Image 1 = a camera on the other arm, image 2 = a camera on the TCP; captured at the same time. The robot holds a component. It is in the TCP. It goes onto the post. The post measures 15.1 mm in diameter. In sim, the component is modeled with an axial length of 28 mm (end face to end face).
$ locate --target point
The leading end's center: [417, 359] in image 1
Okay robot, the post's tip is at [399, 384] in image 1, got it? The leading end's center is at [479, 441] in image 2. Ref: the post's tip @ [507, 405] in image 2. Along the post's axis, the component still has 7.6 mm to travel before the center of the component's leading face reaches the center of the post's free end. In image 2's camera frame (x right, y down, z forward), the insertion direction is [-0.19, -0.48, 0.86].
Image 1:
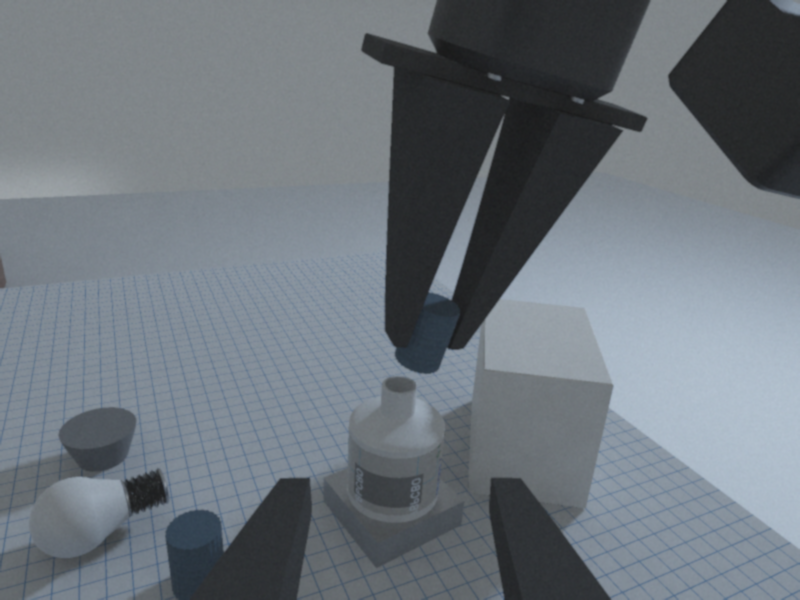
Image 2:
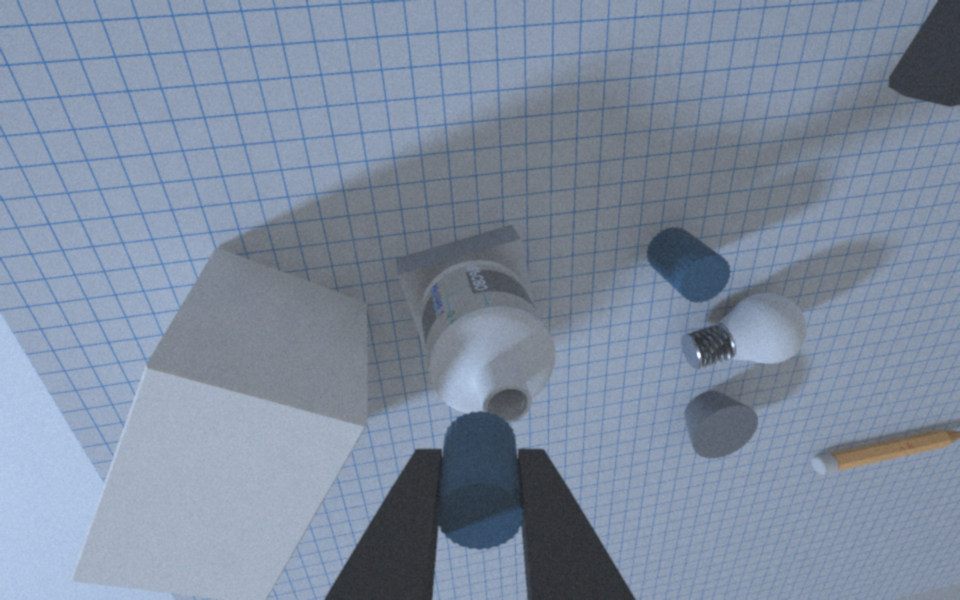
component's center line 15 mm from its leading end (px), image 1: [427, 330]
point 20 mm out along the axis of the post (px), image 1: [402, 342]
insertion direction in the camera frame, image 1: [-0.06, 0.92, 0.39]
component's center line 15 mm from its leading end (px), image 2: [479, 478]
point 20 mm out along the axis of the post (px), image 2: [525, 455]
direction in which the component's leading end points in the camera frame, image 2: [0.00, -0.37, 0.93]
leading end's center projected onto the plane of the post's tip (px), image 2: [475, 422]
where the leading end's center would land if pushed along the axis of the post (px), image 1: [415, 375]
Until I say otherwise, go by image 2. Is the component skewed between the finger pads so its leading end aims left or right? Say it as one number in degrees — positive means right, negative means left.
0
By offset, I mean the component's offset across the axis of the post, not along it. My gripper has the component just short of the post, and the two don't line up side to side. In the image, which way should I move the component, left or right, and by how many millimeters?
Right, 10.8 mm
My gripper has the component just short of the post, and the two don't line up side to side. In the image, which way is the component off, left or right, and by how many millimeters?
Left, 10.8 mm
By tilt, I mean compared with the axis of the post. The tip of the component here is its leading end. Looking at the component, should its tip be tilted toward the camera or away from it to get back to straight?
toward
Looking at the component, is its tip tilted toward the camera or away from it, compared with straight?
away
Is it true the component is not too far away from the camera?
No
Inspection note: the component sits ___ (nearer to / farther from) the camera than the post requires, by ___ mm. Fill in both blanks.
Farther from, 2.8 mm
